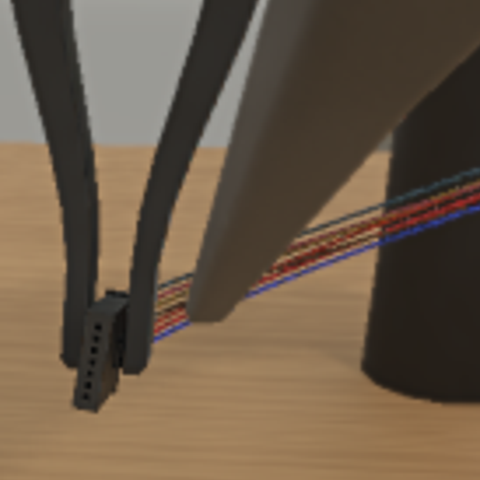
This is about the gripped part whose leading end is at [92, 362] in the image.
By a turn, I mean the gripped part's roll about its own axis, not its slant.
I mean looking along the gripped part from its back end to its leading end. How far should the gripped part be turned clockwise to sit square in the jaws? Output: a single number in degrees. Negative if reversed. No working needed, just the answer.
5

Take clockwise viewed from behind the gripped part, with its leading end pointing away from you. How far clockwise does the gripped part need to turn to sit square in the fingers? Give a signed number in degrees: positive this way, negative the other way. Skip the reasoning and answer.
5

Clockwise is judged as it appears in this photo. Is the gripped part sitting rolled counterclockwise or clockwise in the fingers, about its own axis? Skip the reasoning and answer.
clockwise

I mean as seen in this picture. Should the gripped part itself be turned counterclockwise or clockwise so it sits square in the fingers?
counterclockwise

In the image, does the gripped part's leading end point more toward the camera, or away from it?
toward
